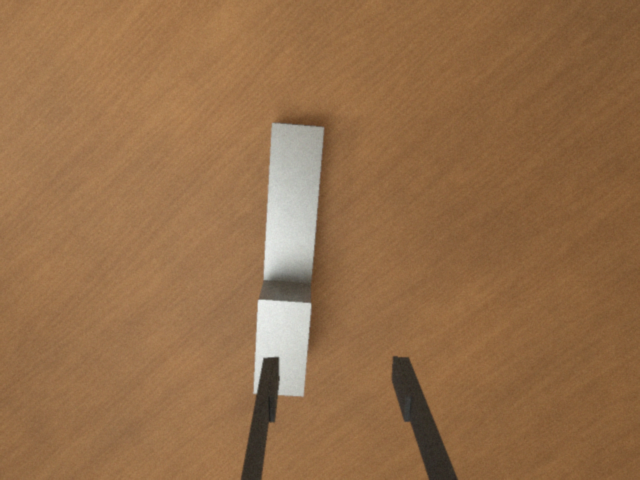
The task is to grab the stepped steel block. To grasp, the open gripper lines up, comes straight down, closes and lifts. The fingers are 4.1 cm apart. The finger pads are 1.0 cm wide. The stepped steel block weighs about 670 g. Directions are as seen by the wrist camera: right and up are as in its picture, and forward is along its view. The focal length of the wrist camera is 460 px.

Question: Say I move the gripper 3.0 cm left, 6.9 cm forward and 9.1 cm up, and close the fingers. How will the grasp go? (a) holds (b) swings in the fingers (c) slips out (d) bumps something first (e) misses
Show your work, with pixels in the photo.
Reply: Open fingertips: (233, 153) and (313, 153)
Their height above the table: 1.0 cm
Way in: a finger hits the stepped steel block at (316, 145).
Answer: d

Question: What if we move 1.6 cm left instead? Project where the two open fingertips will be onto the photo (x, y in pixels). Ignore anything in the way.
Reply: (235, 368) and (347, 367)

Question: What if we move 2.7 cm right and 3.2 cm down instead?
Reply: (352, 456) and (464, 455)

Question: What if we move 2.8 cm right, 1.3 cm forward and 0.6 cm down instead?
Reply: (354, 374) and (457, 374)

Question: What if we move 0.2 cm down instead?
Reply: (279, 374) and (391, 374)

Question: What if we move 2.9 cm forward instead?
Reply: (285, 349) and (381, 348)

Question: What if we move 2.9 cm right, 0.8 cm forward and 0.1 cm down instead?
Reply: (356, 365) and (463, 365)
